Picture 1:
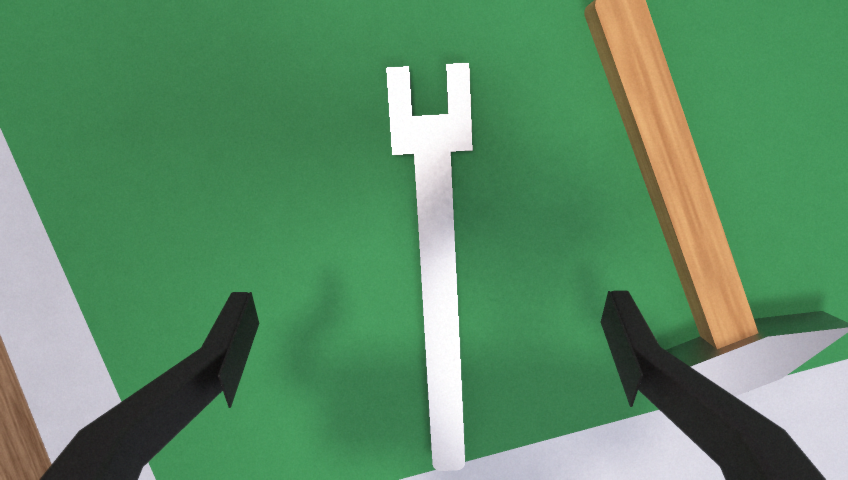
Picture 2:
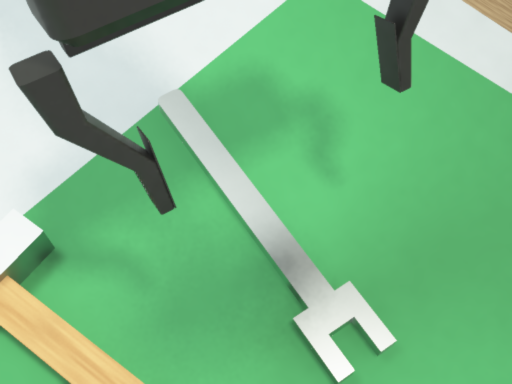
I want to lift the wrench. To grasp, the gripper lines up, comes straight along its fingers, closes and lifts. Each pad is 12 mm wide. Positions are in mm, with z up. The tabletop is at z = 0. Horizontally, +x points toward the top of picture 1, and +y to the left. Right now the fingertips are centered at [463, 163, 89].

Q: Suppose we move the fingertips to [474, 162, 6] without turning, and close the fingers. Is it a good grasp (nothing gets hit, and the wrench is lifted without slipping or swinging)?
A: Yes.

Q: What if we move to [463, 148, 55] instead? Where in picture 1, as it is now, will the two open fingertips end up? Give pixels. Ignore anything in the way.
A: [328, 276] and [616, 275]

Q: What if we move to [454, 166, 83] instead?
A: [253, 327] and [584, 326]

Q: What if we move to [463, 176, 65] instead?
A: [237, 283] and [539, 282]

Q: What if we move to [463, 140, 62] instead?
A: [349, 281] and [648, 280]

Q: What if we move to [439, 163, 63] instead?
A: [283, 349] and [575, 348]

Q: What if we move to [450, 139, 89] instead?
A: [343, 350] and [686, 350]

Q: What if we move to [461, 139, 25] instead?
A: [365, 260] and [613, 259]
